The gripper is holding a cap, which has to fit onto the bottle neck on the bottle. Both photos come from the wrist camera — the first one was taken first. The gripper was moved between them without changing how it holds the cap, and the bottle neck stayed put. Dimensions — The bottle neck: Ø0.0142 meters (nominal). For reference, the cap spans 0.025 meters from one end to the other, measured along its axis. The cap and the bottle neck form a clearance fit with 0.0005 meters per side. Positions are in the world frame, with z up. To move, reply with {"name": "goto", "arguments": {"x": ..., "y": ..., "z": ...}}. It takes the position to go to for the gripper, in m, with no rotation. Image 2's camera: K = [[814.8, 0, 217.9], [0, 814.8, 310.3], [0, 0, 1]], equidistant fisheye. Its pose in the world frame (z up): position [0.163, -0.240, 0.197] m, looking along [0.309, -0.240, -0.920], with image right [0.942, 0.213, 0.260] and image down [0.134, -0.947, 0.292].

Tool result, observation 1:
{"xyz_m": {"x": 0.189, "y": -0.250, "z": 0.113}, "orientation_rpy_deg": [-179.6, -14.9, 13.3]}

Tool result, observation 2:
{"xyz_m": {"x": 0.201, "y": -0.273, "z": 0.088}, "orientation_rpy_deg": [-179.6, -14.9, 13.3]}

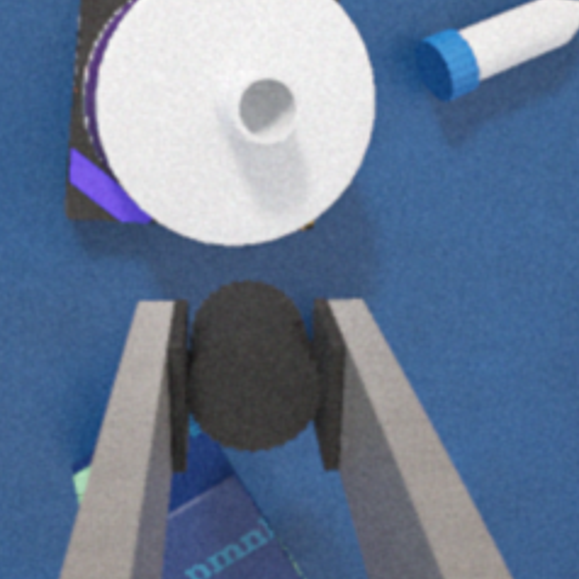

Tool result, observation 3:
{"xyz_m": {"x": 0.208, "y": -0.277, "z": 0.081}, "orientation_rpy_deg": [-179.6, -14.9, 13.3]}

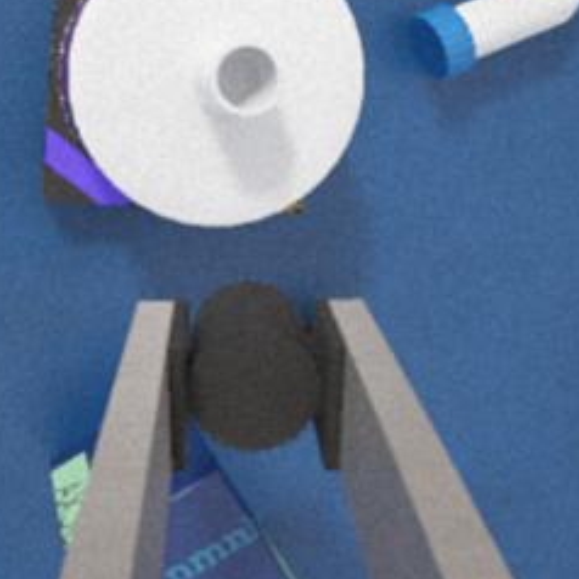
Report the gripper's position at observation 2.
{"x": 0.201, "y": -0.273, "z": 0.088}

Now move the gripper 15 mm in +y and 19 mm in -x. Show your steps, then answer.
Now at {"x": 0.208, "y": -0.277, "z": 0.081}
Move by {"x": -0.019, "y": 0.015, "z": 0.000}
x: 0.208 - 0.019 = 0.189
y: -0.277 + 0.015 = -0.262
z: 0.081 + 0.000 = 0.081
Answer: {"name": "goto", "arguments": {"x": 0.189, "y": -0.262, "z": 0.081}}

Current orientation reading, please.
[-179.6, -14.9, 13.3]
